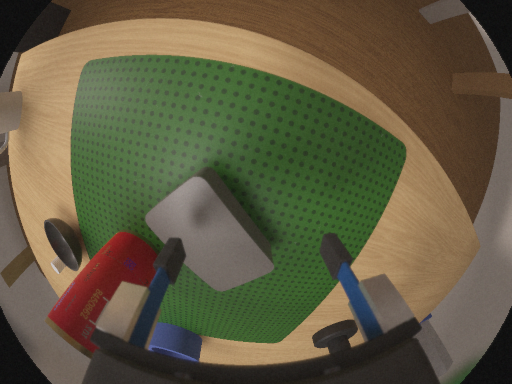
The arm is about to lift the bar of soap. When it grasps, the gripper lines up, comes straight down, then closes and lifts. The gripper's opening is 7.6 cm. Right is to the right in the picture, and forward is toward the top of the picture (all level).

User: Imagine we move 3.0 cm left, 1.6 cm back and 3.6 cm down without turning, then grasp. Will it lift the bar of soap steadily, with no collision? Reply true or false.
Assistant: true

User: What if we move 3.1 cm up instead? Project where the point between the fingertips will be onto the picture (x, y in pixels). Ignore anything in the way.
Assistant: [254, 296]

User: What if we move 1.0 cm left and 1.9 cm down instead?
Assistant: [235, 229]

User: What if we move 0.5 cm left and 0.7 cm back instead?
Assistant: [243, 258]

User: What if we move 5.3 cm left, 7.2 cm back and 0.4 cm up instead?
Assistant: [188, 314]

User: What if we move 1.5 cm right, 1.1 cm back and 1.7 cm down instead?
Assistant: [275, 244]
